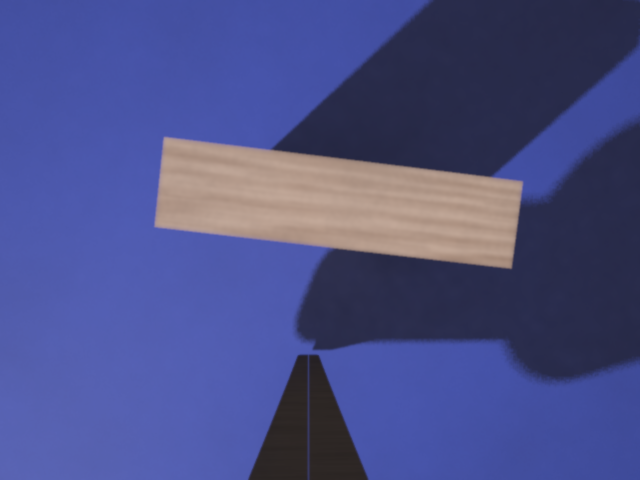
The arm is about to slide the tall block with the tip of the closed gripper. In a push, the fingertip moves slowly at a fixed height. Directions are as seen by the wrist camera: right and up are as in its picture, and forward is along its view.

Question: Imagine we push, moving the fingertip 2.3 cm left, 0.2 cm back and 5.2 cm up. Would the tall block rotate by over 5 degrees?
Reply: Yes

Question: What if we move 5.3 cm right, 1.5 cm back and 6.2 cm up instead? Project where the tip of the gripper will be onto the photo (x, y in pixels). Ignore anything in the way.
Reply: [480, 169]

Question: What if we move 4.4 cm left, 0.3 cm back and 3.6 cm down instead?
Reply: [174, 469]
